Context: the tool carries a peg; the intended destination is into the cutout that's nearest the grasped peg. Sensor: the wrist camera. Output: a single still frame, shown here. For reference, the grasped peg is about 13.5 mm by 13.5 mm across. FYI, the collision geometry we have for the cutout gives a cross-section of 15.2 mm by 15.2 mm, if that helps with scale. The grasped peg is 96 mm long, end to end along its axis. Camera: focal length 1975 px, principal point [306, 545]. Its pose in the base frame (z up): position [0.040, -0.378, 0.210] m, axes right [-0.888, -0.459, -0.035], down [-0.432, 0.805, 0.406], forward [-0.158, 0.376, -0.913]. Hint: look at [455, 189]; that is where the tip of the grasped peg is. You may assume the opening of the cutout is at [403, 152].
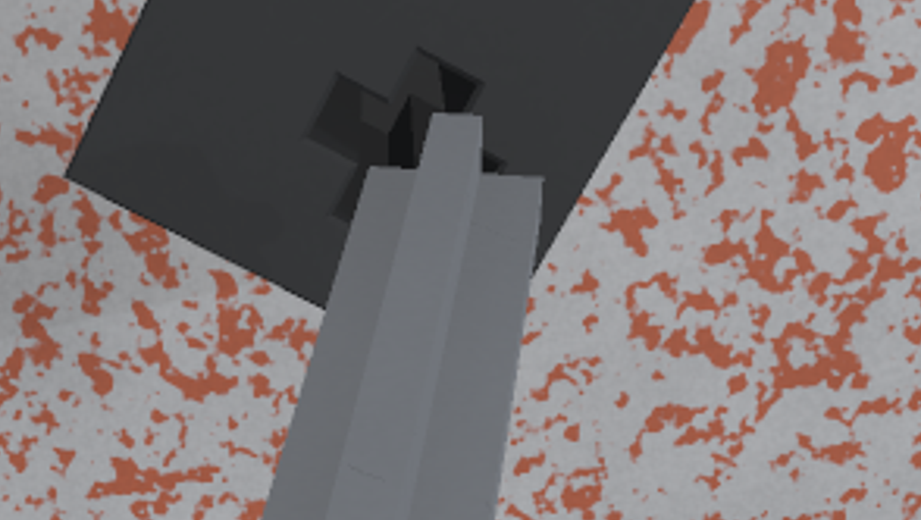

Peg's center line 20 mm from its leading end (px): [426, 319]
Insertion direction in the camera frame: [0.03, -0.41, 0.91]
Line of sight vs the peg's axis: 27.7°
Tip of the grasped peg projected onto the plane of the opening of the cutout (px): [452, 162]
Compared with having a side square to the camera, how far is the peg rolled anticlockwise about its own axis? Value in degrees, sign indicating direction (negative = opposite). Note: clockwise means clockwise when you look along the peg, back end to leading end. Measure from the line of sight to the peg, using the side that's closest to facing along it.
9.6
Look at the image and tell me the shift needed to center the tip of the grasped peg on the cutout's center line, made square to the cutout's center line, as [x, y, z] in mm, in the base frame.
[4.0, 1.1, 0.0]
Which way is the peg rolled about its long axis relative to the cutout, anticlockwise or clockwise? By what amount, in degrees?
Anticlockwise, 26.6°
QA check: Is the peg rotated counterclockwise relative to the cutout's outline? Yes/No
Yes
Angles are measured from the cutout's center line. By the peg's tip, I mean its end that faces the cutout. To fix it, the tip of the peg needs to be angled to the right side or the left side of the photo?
It needs to be angled to the left side.
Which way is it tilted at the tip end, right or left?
right
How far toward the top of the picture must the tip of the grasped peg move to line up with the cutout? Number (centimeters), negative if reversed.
0.09
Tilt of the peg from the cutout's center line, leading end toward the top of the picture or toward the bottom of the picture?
Up
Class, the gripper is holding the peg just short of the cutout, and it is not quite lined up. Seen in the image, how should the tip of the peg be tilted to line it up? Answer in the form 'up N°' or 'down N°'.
down 13.5°
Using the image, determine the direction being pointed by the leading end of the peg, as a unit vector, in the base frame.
[-0.01, -0.27, -0.96]
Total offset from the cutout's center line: 0.41 cm
